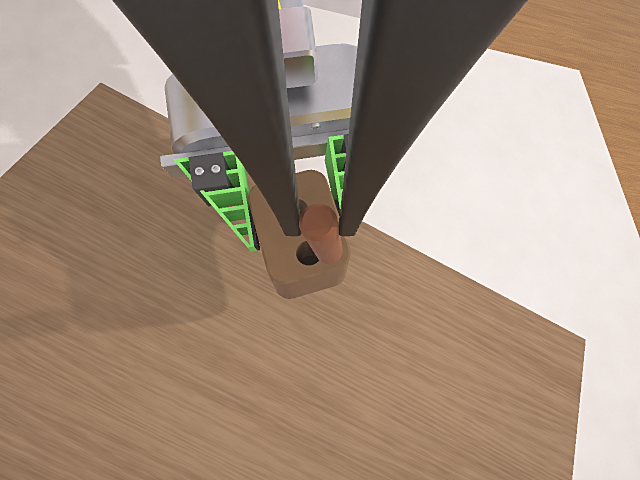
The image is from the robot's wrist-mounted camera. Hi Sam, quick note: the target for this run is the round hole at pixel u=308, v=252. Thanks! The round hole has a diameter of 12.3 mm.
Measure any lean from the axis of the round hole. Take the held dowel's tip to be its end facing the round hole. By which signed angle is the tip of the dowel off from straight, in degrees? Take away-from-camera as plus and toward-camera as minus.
+8°
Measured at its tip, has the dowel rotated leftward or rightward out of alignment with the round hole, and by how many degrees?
Rightward, 5°
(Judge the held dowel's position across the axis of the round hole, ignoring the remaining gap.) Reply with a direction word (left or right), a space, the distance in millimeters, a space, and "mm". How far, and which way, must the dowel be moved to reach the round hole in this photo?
left 9.2 mm
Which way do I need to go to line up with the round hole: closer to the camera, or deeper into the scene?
Deeper into the scene.
